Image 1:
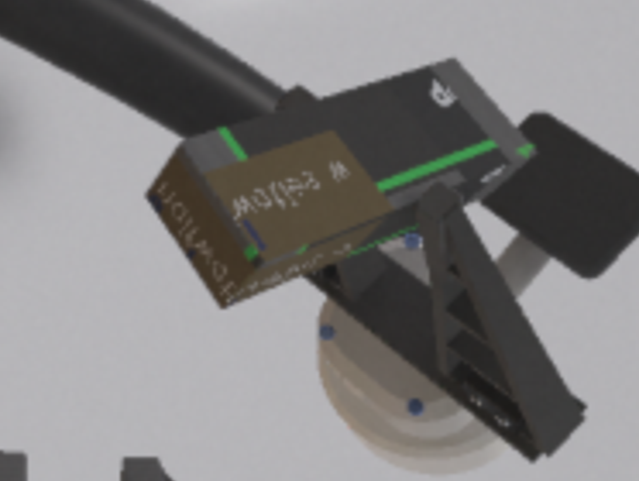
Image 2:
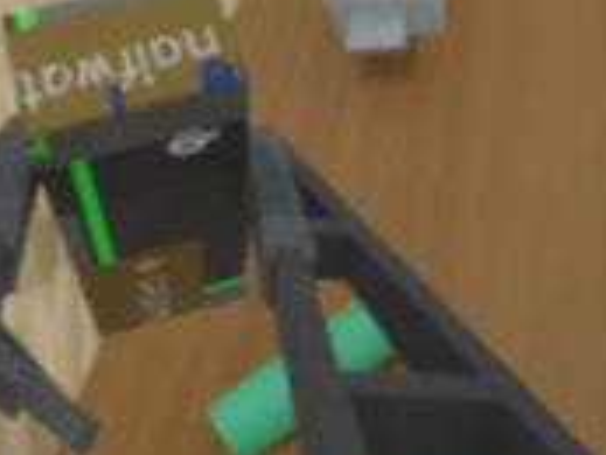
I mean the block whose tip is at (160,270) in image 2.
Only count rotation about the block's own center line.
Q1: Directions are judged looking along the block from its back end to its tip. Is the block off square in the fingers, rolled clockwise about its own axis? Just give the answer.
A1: No

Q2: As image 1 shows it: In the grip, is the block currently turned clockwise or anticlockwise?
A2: Clockwise
